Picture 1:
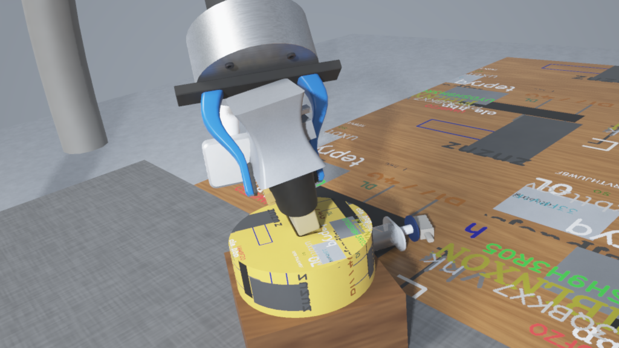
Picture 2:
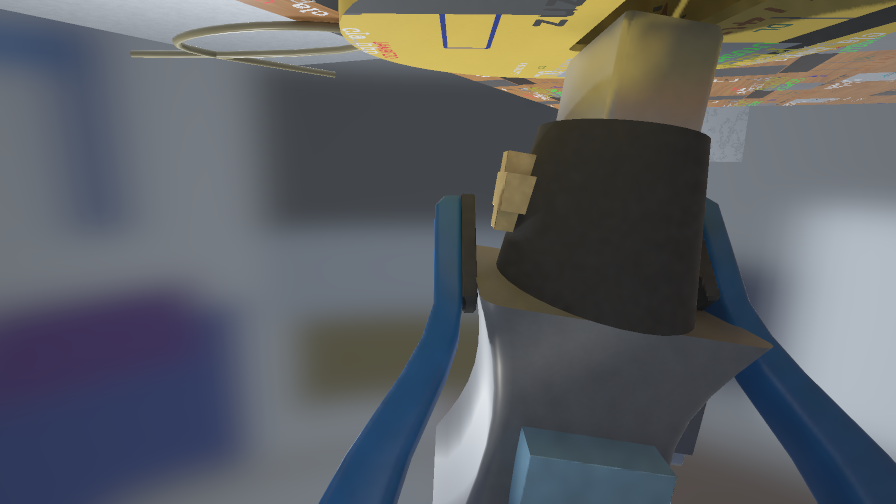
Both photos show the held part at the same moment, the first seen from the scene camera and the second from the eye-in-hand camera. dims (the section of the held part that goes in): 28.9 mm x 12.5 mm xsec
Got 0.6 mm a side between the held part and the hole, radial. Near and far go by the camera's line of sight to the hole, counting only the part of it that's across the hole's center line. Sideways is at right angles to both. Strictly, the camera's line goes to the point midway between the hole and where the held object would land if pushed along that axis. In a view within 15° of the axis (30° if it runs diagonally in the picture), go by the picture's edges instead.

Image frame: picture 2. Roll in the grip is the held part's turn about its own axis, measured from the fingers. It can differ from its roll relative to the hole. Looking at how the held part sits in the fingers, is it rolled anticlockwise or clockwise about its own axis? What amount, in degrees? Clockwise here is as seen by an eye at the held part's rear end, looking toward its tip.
0.1° clockwise
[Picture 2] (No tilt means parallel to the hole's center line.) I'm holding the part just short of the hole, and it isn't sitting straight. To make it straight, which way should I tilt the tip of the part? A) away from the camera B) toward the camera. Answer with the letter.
B
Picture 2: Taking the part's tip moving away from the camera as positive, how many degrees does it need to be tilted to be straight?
-5.6°
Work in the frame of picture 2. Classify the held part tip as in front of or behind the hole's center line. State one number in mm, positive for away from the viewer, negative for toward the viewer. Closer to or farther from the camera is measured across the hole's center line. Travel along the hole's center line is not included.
3
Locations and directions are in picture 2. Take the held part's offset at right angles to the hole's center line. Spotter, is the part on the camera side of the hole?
No
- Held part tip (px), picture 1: [303, 221]
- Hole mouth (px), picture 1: [303, 221]
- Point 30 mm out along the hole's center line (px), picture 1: [297, 174]
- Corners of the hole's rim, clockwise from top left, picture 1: [285, 212], [307, 207], [322, 230], [298, 236]
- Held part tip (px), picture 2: [631, 47]
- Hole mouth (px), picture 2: [647, 29]
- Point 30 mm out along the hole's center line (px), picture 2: [628, 238]
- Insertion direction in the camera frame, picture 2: [0.01, -0.98, -0.20]
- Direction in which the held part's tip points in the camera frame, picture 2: [0.16, -0.97, -0.15]
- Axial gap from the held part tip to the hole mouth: 2 mm
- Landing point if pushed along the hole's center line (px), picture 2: [632, 35]
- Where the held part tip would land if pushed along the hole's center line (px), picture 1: [304, 224]
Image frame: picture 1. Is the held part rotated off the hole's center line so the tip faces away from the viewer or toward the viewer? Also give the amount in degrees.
1.0° toward
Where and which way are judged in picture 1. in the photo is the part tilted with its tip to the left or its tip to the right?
right
